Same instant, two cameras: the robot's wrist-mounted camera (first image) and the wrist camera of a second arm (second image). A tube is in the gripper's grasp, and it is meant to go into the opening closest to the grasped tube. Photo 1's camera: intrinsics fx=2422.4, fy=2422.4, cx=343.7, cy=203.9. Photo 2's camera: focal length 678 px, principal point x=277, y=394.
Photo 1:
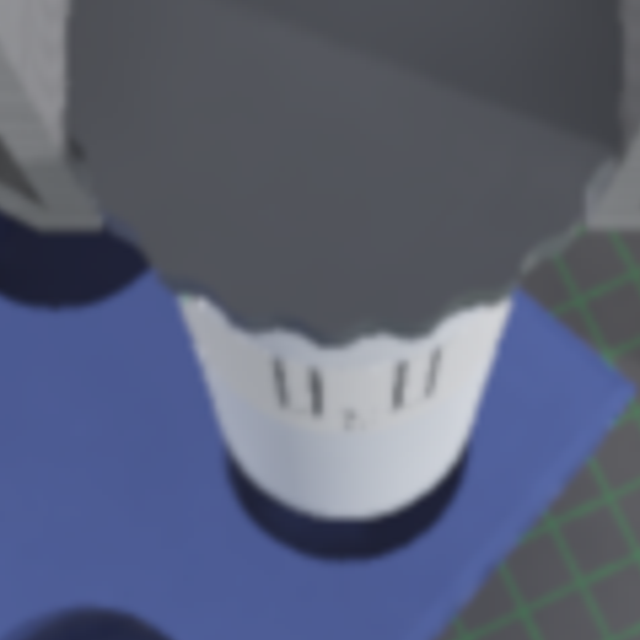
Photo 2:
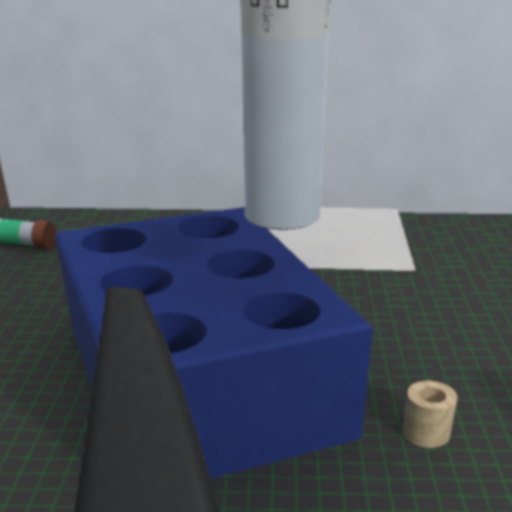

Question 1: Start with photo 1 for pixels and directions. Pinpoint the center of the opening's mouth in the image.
x=345, y=436
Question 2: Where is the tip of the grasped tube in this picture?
x=345, y=390
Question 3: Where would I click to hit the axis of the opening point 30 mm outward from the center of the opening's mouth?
x=345, y=390
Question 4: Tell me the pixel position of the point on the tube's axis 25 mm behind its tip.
x=345, y=341
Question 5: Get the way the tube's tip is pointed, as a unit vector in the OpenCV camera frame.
[0.00, 0.24, 0.97]
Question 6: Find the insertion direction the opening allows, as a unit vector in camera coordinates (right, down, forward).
[0.00, 0.24, 0.97]
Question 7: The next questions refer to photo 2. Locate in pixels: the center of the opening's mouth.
x=282, y=310
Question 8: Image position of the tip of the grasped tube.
x=282, y=217
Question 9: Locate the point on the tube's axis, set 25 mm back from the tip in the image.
x=283, y=138
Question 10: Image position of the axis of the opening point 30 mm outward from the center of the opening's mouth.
x=283, y=230
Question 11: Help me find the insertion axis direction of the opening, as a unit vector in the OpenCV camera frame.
[-0.01, 0.82, 0.58]
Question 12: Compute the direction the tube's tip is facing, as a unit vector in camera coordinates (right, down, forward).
[-0.01, 0.82, 0.58]
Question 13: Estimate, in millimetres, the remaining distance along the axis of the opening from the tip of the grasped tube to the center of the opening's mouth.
34.7 mm
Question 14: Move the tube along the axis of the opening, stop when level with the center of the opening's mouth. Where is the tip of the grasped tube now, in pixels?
x=281, y=310
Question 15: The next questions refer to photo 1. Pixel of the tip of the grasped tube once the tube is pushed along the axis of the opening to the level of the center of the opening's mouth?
x=345, y=443
